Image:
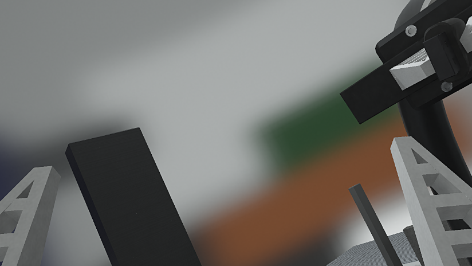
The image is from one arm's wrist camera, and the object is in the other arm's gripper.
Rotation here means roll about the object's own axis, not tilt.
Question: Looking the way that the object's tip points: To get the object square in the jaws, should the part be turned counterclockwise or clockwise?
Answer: clockwise
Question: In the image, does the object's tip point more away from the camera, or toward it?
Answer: toward
